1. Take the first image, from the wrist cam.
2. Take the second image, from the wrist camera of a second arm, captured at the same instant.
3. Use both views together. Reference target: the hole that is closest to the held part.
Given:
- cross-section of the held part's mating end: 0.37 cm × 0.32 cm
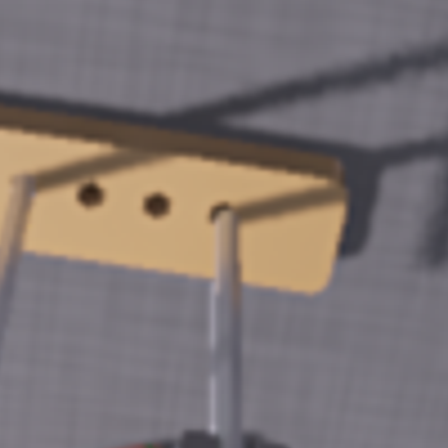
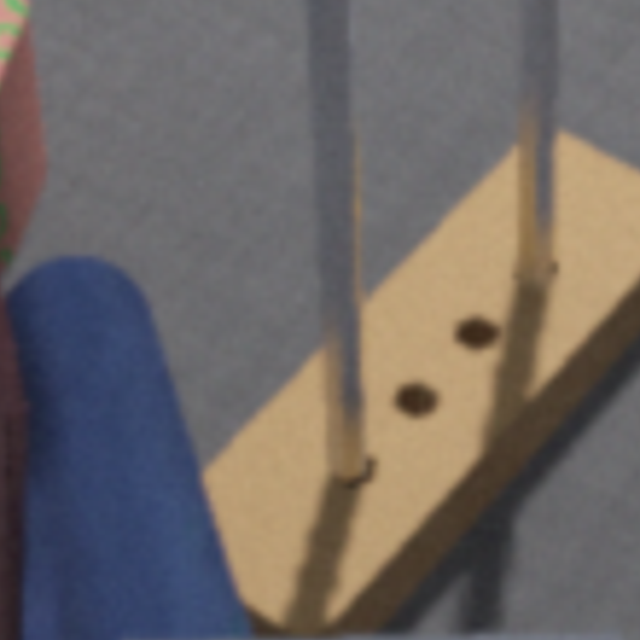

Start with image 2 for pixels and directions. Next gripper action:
It's lined up and straight, so push it straight in.
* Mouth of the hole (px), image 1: [223, 215]
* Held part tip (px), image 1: [227, 220]
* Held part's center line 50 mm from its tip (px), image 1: [227, 413]
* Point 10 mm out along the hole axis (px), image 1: [222, 248]
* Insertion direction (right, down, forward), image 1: [-0.04, -0.56, 0.83]
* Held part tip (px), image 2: [347, 464]
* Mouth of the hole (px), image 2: [353, 468]
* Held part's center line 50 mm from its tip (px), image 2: [331, 53]
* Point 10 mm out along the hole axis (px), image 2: [350, 393]
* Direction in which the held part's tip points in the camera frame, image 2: [0.10, 0.78, 0.61]
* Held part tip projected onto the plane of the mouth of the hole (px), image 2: [347, 472]
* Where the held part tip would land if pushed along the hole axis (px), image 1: [227, 216]
